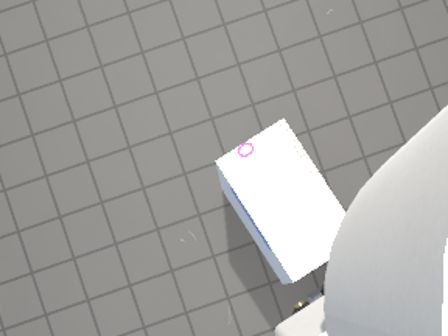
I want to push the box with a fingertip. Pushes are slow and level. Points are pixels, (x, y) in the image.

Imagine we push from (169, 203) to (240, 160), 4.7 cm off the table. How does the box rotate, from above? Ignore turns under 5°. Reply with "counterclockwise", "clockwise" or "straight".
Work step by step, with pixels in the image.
In the image, it goes mostly right.
The center of mass is at (283, 211). Projected to the push's height, it's at (286, 203).
The push's line passes above the center of mass.
Pushing right, above the center of mass, turns it clockwise.
Answer: clockwise
